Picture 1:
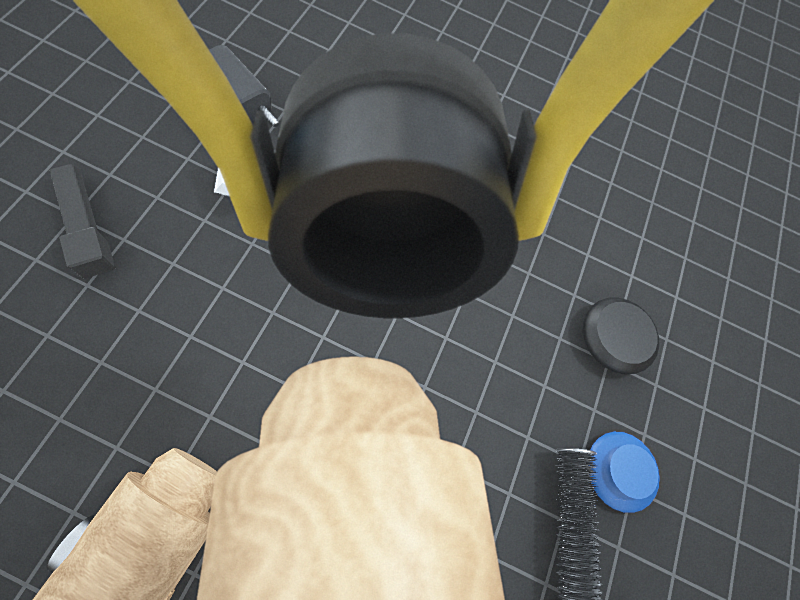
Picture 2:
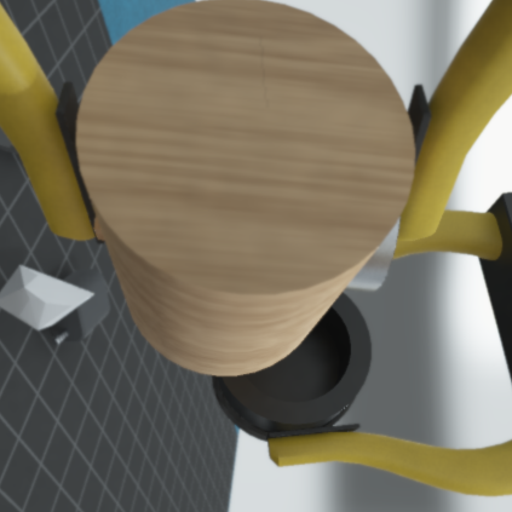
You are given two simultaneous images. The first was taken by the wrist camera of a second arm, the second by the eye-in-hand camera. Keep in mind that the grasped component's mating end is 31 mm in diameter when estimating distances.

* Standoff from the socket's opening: 16.8 mm

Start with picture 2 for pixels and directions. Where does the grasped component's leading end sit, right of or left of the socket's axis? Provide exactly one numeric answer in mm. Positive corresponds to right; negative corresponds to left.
-20.3

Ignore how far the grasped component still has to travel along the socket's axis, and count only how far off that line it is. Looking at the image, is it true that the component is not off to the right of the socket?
Yes

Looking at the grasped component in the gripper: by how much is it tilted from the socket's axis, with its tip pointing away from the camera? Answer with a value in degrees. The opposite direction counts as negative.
3

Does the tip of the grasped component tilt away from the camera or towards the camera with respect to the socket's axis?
Away
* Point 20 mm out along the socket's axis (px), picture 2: [303, 320]
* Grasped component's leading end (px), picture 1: [350, 388]
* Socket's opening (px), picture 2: [293, 344]
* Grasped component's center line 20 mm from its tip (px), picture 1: [352, 501]
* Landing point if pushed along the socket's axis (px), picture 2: [221, 323]
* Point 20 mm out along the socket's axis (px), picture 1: [393, 360]
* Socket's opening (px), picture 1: [393, 256]

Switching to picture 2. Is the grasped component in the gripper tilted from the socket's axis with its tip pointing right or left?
Left

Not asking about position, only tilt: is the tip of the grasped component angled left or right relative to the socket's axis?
Left
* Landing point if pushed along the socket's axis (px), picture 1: [354, 312]
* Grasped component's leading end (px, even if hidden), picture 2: [220, 300]
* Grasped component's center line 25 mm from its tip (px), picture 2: [227, 263]

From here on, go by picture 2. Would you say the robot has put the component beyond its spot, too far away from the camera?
Yes
